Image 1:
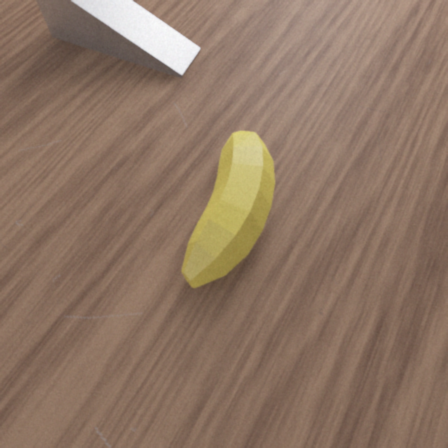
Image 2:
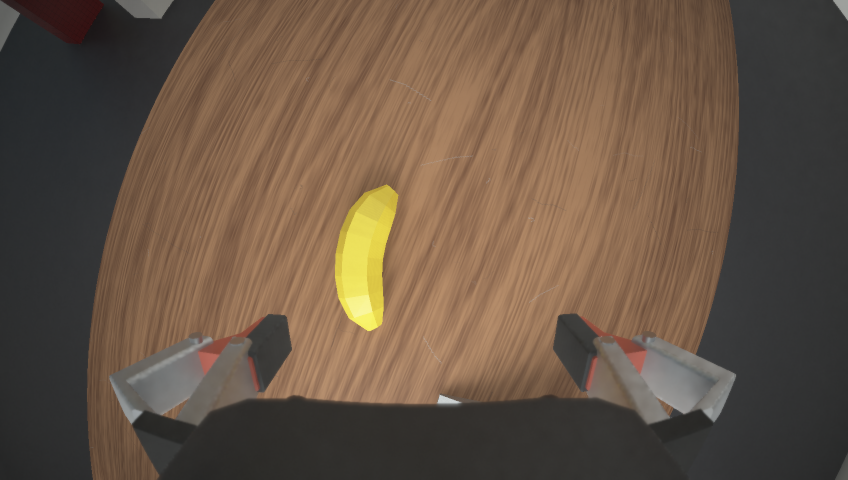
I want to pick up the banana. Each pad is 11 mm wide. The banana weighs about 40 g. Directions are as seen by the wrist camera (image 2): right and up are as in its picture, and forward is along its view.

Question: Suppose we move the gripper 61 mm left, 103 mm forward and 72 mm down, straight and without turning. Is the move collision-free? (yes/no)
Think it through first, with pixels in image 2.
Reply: Path of the gripper's tip: (422, 337) to (332, 394)
Height above the table: 119 mm to 13 mm
Nothing is in the way.
Answer: yes
